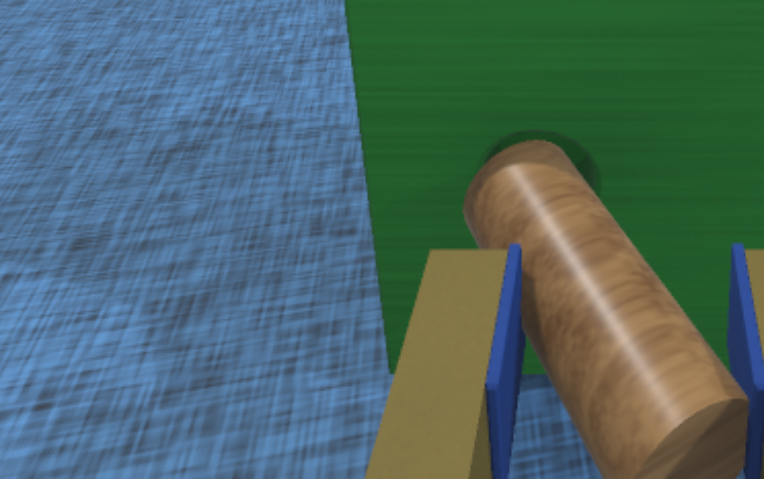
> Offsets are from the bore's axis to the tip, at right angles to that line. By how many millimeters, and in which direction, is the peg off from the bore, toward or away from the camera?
4.0 mm toward the camera
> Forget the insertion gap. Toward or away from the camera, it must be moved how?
Away from the camera
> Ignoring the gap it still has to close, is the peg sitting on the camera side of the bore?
Yes
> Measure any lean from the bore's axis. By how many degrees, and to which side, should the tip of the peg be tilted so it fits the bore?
30° to the right
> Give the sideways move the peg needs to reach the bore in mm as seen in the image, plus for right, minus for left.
+3.0 mm
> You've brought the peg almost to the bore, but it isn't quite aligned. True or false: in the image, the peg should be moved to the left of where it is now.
False
